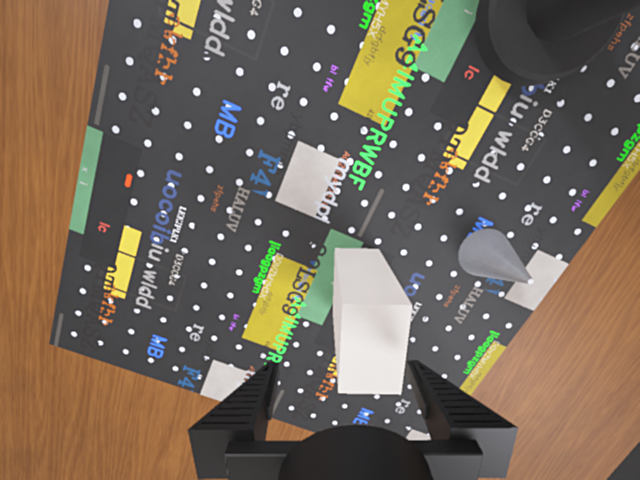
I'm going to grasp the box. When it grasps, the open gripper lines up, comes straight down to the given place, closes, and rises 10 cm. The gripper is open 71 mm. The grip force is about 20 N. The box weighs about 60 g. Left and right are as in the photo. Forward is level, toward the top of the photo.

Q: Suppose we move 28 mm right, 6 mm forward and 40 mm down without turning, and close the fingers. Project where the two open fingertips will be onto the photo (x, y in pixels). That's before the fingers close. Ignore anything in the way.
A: (327, 318) and (430, 317)

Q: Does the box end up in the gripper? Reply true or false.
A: true

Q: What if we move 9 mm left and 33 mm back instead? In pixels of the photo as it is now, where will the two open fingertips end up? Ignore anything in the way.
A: (267, 413) and (386, 412)

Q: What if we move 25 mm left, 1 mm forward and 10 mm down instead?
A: (239, 354) and (358, 353)

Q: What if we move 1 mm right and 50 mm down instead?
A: (291, 317) and (387, 316)

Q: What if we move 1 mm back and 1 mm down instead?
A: (280, 366) and (405, 365)
